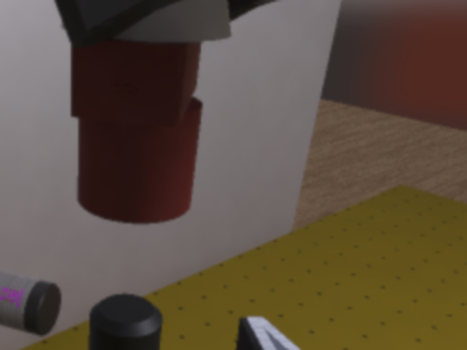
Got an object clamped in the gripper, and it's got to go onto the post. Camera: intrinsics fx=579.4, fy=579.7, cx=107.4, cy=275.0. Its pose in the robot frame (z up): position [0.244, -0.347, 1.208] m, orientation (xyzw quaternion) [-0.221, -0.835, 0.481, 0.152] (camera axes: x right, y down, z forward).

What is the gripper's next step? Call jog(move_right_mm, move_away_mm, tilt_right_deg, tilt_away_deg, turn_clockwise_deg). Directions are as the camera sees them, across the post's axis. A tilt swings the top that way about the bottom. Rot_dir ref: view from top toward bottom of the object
jog(0.0, 0.0, 0, 0, 0)
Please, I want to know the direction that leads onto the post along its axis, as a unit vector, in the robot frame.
[0.00, 0.00, -1.00]
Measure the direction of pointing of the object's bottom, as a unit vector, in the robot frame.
[0.00, 0.00, -1.00]
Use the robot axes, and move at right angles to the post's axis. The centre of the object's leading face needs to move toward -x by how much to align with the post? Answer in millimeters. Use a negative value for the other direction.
0
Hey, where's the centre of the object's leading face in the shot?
[133, 201]
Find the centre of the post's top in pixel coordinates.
[126, 308]
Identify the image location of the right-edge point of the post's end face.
[154, 309]
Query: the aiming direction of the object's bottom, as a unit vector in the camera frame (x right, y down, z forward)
[-0.04, 0.87, 0.49]
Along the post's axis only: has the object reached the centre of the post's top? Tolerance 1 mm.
No
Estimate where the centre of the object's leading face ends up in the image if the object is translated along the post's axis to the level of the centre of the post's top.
[126, 308]
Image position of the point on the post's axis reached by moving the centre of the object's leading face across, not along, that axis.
[133, 201]
